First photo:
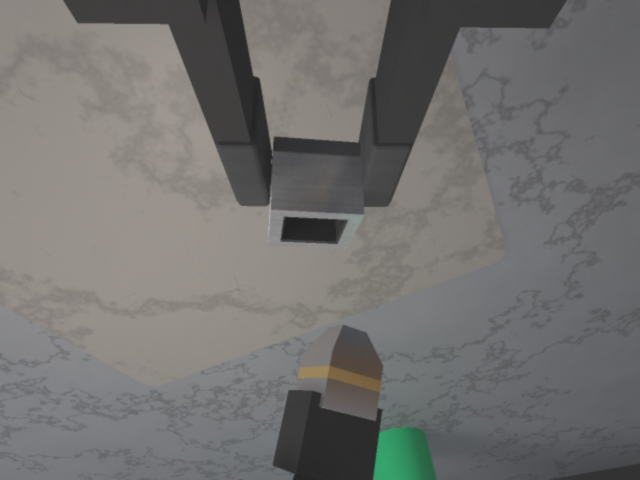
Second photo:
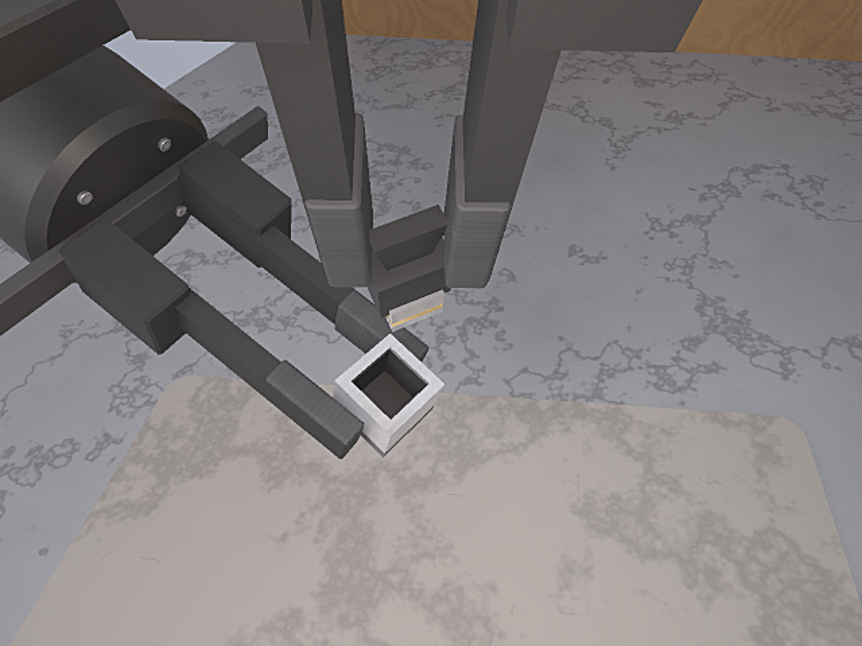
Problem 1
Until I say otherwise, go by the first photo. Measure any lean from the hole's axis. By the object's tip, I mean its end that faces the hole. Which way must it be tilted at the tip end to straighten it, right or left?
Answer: left

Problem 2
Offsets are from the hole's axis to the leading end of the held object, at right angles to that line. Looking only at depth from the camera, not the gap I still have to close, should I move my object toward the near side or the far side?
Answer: Toward the far side.

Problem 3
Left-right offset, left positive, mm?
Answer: -9.2 mm
